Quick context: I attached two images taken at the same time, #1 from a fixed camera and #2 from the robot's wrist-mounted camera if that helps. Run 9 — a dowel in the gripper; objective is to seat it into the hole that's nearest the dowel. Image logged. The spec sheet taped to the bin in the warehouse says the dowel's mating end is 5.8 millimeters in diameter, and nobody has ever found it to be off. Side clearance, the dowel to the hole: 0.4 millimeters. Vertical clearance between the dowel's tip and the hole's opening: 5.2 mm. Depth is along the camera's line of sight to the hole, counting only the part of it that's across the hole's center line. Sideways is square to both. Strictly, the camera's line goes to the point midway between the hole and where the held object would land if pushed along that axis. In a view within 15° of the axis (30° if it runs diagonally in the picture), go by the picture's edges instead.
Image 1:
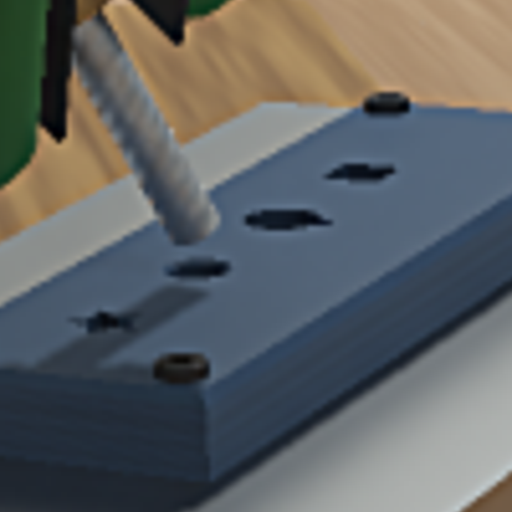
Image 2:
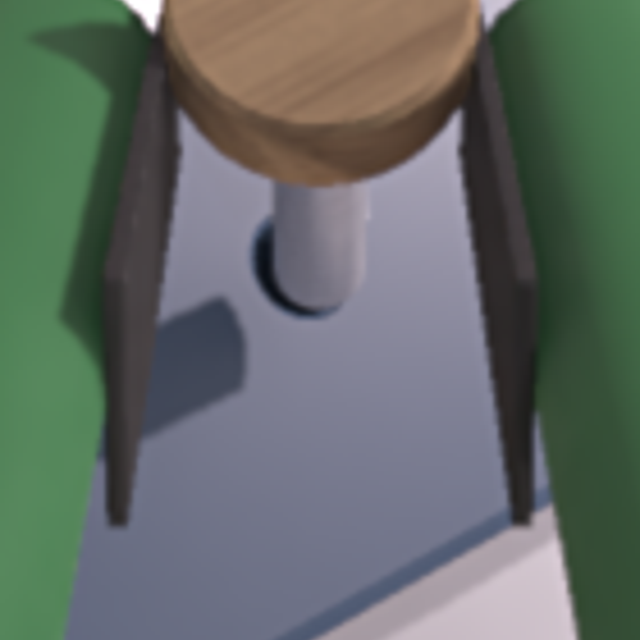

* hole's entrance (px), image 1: (197, 268)
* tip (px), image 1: (195, 228)
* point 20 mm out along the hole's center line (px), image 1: (190, 89)
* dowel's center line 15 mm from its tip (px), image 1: (133, 120)
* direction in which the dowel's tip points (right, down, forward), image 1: [0.45, 0.75, 0.48]
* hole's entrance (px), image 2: (300, 264)
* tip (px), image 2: (319, 265)
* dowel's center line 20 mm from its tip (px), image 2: (319, 136)
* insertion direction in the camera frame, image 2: [-0.48, 0.48, 0.73]
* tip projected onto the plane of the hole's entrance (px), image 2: (282, 291)
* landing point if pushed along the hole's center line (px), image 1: (197, 275)

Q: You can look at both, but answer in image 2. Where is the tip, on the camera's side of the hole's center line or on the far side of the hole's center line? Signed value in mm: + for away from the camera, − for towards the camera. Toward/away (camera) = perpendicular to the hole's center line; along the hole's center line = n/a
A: -2

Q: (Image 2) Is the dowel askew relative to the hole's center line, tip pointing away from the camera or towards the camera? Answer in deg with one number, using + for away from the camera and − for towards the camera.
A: 23

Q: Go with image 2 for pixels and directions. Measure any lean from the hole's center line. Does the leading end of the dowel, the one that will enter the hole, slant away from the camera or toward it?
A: away

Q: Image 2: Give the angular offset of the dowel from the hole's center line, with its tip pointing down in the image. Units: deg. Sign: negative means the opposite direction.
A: 18

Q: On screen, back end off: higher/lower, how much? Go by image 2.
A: Higher, 18°

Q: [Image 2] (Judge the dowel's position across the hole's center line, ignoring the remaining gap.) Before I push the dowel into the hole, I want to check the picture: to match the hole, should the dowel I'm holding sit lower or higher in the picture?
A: higher

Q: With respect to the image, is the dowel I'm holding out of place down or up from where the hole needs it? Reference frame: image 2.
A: down

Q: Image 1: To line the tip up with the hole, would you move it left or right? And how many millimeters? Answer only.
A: 0 mm

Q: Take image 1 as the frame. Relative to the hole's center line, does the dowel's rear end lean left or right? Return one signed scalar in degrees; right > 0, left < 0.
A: -24

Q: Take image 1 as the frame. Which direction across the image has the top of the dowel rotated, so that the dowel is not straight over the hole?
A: Left
